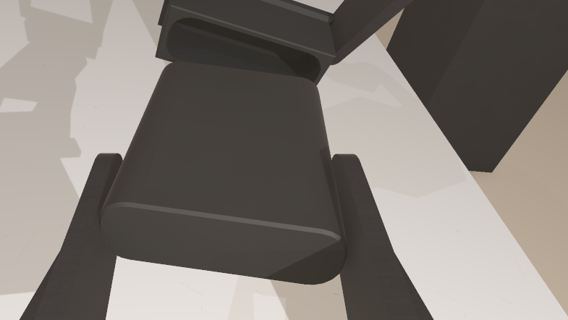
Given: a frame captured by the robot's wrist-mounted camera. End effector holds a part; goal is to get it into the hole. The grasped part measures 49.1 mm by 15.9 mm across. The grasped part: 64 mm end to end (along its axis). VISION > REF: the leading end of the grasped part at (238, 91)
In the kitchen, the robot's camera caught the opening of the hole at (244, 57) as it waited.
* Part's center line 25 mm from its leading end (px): (233, 136)
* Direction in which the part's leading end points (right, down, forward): [0.09, -0.54, 0.84]
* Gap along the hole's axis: 10.4 mm
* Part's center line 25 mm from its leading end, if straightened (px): (237, 153)
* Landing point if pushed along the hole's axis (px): (239, 70)

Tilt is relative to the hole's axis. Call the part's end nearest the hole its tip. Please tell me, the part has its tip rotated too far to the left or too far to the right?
Too far to the right.

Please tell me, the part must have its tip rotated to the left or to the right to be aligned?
To the left.

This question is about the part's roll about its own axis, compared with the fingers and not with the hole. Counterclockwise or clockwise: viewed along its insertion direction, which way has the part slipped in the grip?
It has slipped clockwise in the grip.

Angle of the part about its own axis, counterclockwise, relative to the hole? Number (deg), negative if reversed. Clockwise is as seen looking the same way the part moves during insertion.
13

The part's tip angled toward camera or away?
away

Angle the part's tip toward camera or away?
toward

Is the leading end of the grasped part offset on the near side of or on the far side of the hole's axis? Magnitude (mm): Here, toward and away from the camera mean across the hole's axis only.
5.2 mm to the far side

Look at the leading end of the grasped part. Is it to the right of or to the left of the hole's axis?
Left

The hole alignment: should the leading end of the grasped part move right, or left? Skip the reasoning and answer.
Right
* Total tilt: 14°
